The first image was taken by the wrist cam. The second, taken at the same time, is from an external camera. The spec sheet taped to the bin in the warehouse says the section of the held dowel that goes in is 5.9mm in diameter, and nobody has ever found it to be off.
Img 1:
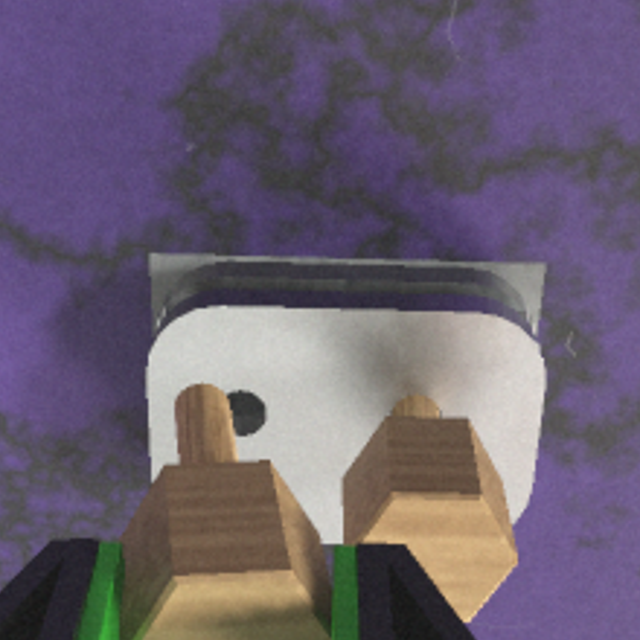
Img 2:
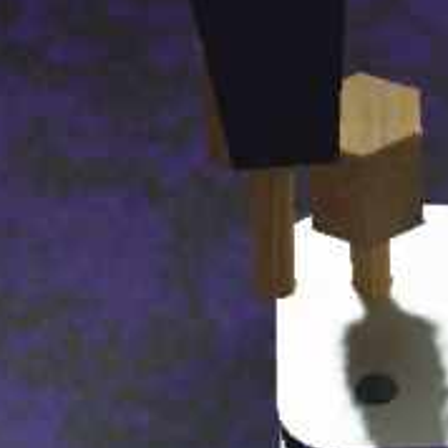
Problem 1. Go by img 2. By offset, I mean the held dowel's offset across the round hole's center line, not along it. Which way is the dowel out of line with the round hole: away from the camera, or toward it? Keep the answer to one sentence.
It is out of line toward the camera.
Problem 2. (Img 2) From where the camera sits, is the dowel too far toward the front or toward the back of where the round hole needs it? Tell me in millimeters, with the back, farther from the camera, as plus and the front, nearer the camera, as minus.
-2.4 mm
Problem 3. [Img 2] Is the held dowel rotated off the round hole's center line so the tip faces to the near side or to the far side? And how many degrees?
Near side, 8 degrees
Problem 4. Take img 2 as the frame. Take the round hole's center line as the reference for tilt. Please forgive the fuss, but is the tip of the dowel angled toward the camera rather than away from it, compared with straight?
Yes
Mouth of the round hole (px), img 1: [241, 413]
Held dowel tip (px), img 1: [201, 408]
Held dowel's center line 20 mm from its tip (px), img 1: [215, 509]
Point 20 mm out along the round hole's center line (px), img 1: [232, 493]
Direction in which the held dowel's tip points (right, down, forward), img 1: [-0.13, -0.61, 0.79]
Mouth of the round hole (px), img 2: [376, 389]
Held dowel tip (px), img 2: [275, 287]
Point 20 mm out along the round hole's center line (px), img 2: [370, 291]
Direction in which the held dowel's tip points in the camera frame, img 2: [0.11, 0.77, 0.62]
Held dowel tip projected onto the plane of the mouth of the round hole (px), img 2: [286, 408]
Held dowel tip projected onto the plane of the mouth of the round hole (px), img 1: [216, 315]
